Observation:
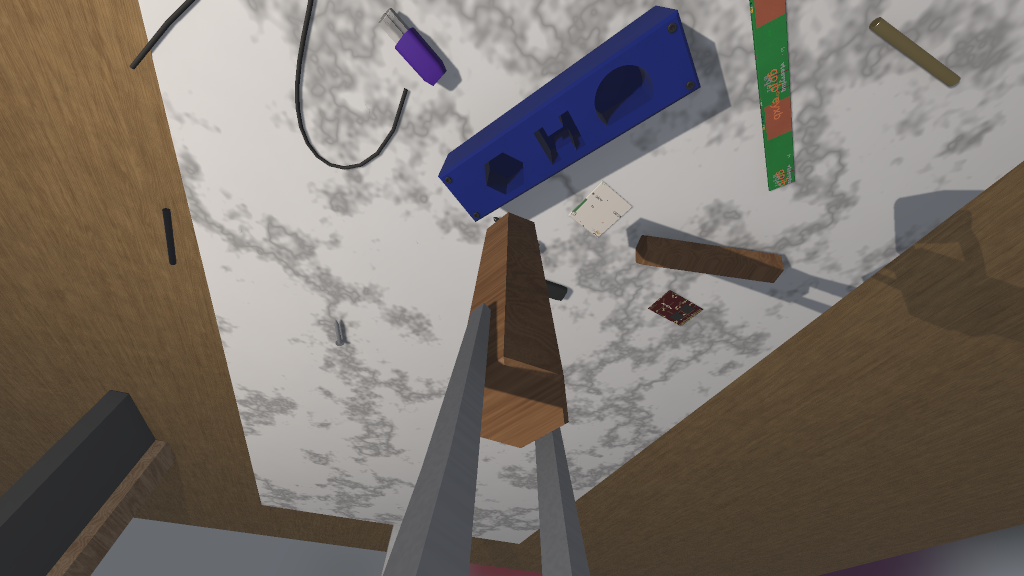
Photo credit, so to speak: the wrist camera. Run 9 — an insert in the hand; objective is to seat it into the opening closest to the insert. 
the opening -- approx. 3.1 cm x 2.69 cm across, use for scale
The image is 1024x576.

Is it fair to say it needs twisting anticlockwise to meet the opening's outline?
No

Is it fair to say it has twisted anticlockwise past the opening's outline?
Yes

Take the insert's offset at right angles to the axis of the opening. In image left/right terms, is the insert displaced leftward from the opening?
No

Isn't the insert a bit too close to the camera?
No

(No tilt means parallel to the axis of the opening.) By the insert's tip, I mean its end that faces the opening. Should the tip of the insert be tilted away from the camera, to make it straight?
No
